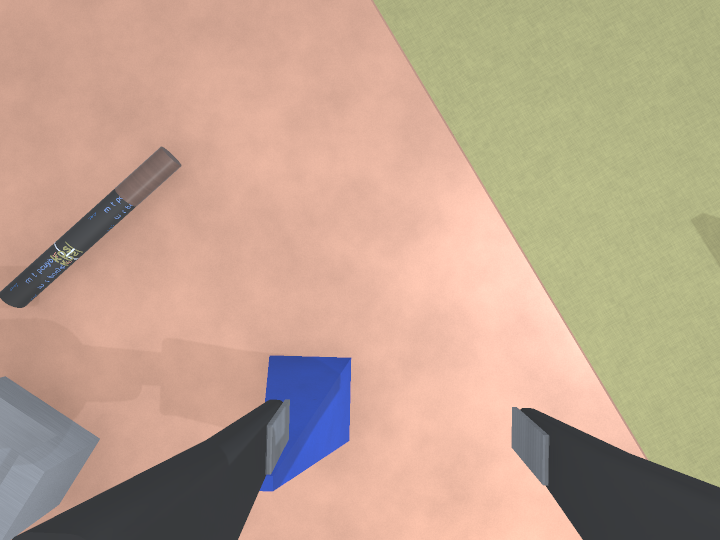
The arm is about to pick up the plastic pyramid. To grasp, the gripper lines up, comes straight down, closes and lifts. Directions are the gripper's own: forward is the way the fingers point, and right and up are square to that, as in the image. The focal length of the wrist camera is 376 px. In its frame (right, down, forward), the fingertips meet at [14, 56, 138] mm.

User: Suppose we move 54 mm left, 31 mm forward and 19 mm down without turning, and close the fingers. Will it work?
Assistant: Yes.

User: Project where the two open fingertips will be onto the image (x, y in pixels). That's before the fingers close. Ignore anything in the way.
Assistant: [183, 431] and [362, 437]

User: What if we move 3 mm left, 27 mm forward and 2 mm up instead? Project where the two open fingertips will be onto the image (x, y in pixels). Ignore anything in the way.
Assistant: [295, 391] and [480, 397]

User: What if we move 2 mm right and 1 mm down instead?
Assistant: [294, 421] and [516, 429]

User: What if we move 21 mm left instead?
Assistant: [232, 417] and [452, 424]

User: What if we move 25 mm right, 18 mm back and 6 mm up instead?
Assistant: [357, 423] and [615, 432]

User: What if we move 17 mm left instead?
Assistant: [243, 417] and [464, 425]

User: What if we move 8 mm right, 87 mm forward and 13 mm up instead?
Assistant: [334, 343] and [469, 347]

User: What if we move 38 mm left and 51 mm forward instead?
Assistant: [237, 378] and [397, 384]
